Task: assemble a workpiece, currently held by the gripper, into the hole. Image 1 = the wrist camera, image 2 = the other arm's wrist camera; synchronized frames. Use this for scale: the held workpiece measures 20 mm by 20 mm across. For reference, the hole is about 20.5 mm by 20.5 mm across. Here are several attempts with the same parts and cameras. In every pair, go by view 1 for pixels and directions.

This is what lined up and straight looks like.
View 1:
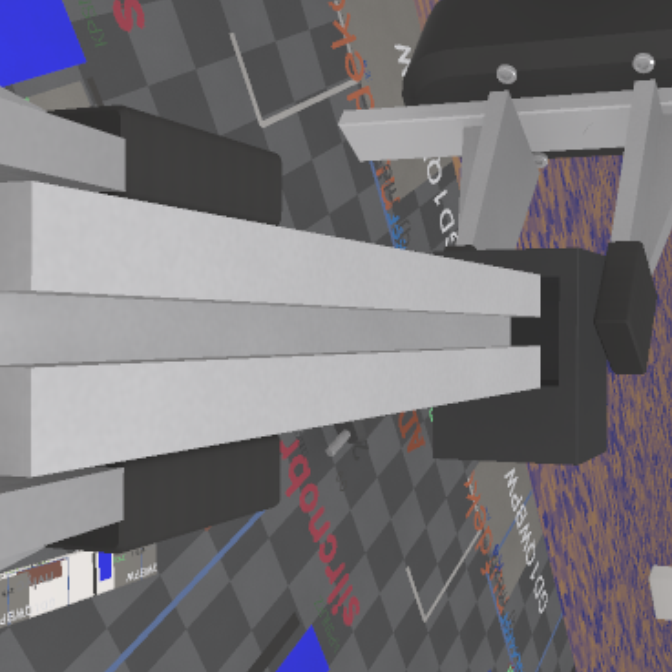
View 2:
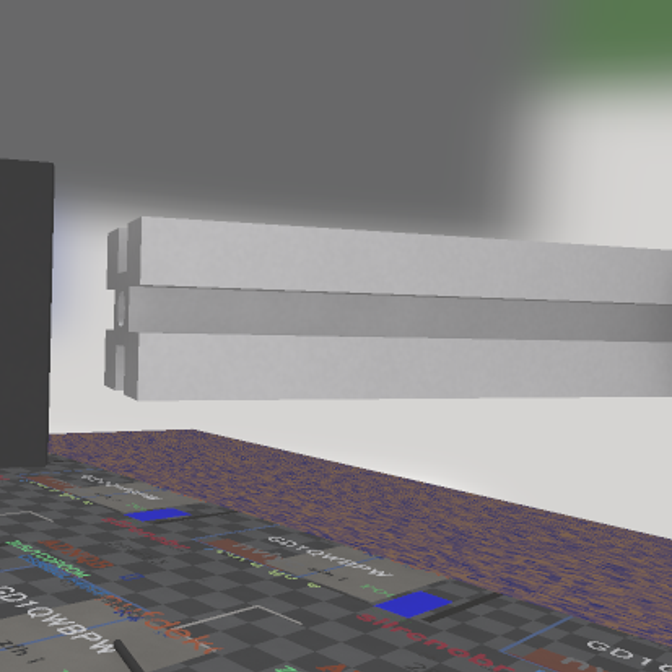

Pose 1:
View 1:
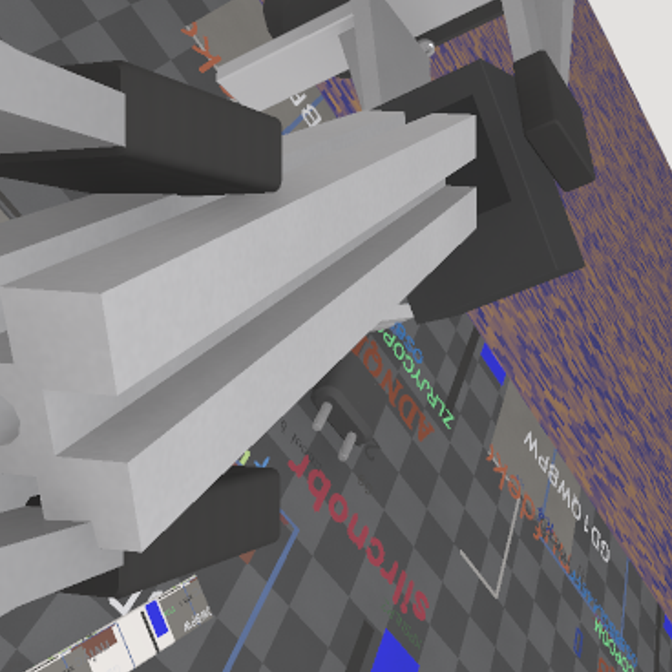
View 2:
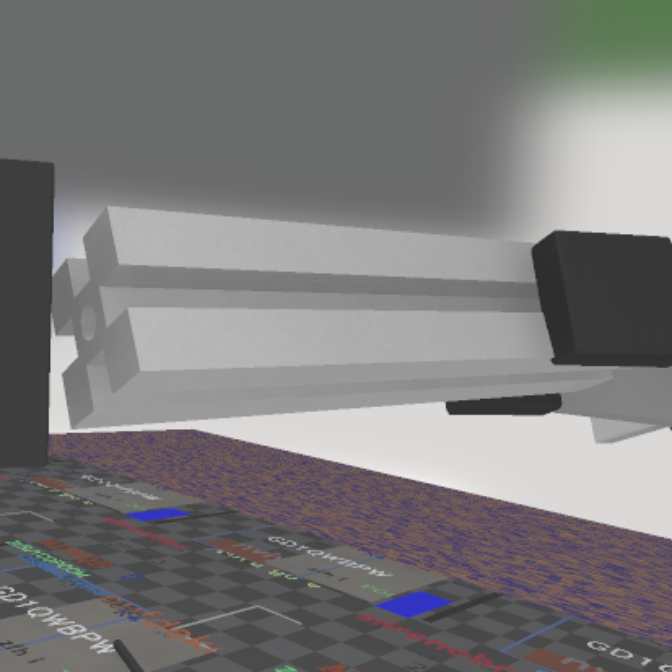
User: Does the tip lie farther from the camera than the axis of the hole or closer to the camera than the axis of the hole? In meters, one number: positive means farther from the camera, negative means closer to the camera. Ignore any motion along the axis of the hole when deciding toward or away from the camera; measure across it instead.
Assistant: 0.0015
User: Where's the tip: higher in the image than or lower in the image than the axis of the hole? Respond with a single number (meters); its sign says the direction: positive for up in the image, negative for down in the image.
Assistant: -0.0008
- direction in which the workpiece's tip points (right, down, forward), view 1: [0.13, -0.33, 0.93]
